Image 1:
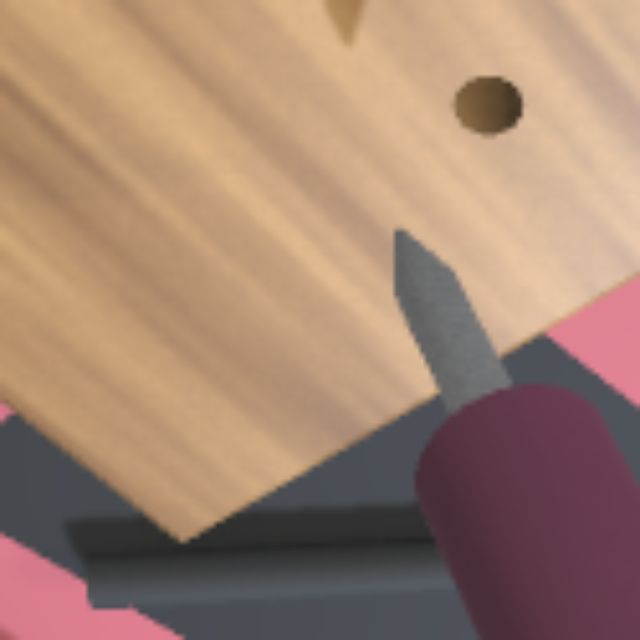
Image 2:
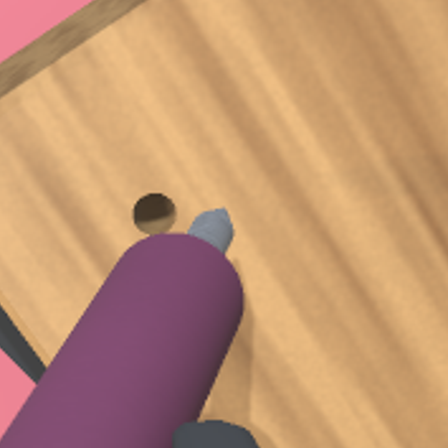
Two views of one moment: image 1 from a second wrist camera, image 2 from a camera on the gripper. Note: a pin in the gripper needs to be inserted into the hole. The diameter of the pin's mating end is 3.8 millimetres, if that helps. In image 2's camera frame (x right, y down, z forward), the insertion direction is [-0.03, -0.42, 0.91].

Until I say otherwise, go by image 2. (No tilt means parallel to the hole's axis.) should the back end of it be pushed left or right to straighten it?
right
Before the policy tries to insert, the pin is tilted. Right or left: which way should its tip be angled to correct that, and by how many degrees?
Left, 15 degrees
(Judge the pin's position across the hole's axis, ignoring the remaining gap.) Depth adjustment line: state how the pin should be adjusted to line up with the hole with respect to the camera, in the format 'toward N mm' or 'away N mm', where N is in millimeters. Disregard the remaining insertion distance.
away 1.5 mm
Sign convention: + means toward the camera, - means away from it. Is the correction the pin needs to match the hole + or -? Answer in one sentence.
The correction is -.
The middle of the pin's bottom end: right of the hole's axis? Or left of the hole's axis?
Right
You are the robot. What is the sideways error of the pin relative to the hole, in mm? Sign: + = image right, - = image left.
+6.3 mm
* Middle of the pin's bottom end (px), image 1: (399, 232)
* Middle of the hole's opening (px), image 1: (488, 105)
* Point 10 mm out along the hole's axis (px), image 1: (497, 208)
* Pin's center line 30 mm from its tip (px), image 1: (564, 570)
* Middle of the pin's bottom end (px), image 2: (223, 210)
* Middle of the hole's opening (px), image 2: (154, 214)
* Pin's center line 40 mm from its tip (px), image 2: (123, 395)
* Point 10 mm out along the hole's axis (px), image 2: (160, 249)
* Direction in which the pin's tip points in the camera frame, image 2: [0.23, -0.42, 0.88]
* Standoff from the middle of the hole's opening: 7.9 mm
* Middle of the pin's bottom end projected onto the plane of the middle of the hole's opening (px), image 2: (216, 184)
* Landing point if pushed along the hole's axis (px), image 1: (395, 150)
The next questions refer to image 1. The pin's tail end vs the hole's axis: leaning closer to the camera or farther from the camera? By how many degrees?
Closer, 1°
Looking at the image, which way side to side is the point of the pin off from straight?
Left
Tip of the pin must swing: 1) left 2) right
2
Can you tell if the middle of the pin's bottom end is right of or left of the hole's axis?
Left
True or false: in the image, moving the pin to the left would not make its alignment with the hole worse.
False
